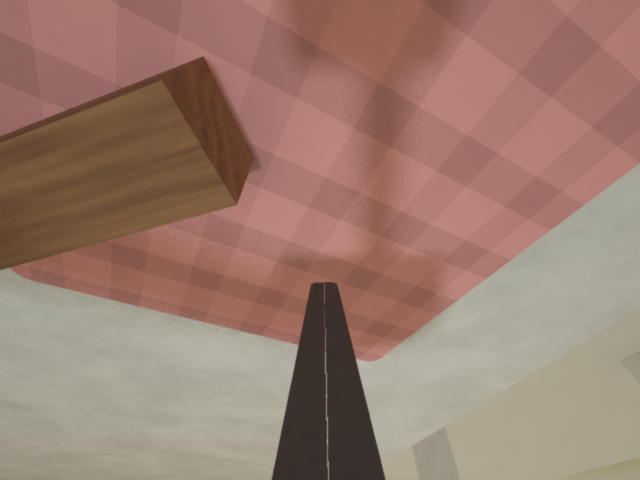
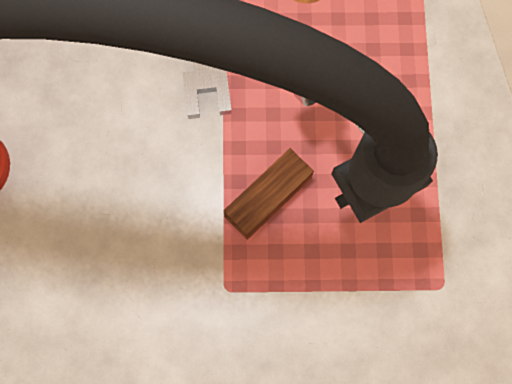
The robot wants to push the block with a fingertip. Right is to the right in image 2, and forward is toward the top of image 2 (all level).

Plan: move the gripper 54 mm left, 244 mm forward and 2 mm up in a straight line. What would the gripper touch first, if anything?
Nothing
